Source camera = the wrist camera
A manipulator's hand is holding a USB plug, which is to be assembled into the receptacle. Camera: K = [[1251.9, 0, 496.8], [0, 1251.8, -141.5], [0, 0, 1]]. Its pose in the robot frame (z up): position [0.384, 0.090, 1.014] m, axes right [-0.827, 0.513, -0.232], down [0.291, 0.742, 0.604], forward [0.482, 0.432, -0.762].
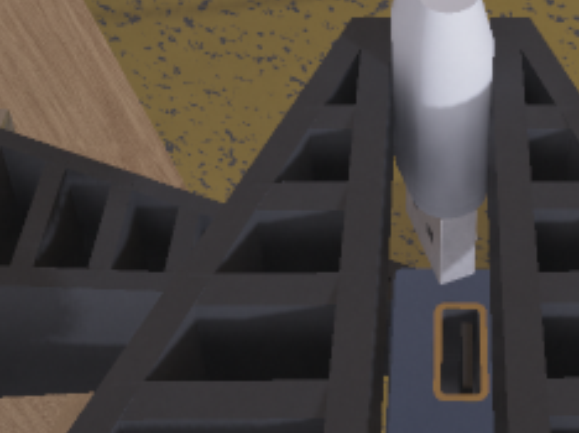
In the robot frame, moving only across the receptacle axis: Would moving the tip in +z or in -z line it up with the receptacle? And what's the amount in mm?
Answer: -z, 0.9 mm
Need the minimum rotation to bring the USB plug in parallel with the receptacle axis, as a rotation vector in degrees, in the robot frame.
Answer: [0, 0, -1]
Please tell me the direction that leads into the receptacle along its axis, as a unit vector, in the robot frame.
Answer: [0.56, 0.83, 0.08]
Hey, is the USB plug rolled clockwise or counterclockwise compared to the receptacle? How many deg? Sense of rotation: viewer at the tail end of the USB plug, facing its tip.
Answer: Counterclockwise, 21°
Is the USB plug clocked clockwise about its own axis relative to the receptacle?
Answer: No
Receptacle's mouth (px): (460, 350)
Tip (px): (439, 241)
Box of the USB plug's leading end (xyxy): [405, 199, 475, 286]
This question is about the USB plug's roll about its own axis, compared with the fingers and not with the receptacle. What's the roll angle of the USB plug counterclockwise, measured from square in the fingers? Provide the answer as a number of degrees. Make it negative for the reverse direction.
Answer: 21
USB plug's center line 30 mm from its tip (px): (441, 60)
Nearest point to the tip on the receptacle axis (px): (467, 241)
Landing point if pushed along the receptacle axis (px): (435, 350)
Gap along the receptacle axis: 22.0 mm
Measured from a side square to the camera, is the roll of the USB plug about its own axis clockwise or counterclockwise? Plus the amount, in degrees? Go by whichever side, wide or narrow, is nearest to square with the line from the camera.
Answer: Counterclockwise, 21°
